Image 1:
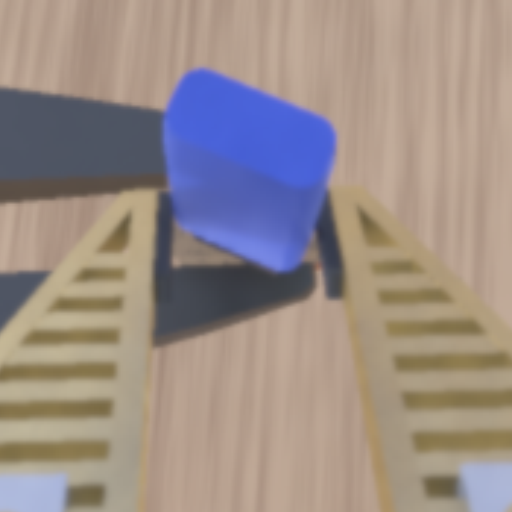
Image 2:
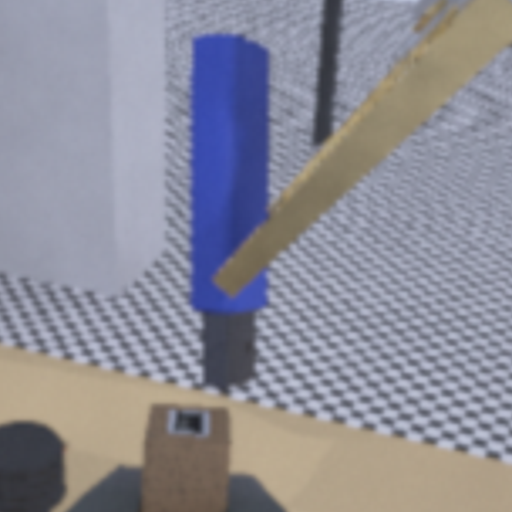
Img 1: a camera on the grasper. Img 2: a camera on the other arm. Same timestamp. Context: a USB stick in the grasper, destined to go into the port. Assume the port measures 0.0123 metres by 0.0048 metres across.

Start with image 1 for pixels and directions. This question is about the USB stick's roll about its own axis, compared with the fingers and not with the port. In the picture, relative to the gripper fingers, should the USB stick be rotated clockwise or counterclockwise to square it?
It should be rotated counterclockwise.
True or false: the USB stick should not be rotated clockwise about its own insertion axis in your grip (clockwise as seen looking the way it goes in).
True
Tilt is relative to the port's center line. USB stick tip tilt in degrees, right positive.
-5
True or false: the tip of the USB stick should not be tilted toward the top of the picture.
False
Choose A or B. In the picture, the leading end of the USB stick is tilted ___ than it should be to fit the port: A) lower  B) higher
A
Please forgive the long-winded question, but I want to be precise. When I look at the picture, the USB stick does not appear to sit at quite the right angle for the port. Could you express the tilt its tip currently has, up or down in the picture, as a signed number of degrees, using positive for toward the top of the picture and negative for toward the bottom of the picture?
-4°
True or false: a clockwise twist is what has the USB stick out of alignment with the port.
True
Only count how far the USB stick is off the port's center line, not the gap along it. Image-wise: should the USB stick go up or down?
Up
